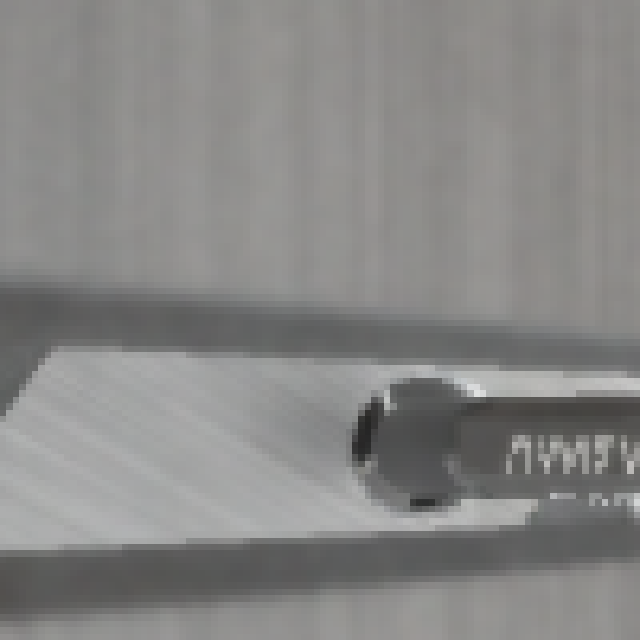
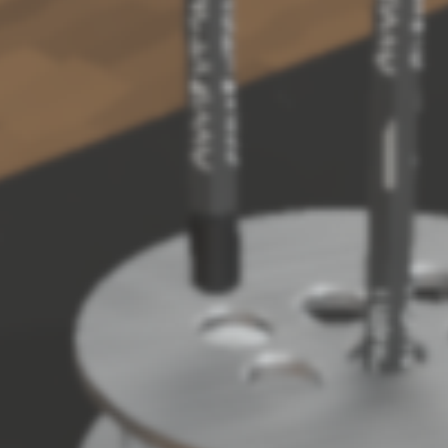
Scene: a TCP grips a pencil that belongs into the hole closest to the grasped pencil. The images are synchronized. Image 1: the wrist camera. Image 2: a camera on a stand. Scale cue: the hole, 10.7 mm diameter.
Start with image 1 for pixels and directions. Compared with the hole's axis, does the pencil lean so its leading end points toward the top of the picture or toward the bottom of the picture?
down
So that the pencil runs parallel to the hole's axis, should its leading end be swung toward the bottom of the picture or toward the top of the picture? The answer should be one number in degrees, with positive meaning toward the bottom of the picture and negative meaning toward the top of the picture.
-7
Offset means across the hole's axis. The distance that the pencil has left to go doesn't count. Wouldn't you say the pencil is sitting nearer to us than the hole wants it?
Yes
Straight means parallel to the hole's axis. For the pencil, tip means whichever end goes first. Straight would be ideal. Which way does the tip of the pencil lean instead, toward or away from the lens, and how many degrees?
Toward the lens, 4°
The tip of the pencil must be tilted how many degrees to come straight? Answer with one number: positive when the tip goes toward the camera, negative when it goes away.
-4°
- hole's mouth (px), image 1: (428, 445)
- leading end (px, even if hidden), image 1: (414, 447)
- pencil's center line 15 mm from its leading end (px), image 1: (524, 447)
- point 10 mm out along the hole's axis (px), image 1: (484, 458)
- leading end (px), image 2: (216, 289)
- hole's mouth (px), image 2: (234, 326)
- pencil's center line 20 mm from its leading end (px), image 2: (212, 151)
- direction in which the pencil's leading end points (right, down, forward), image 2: [0.05, 0.95, 0.32]
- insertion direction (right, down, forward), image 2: [0.02, 0.90, 0.44]
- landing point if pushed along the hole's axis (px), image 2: (215, 336)
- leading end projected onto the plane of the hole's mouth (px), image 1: (373, 438)
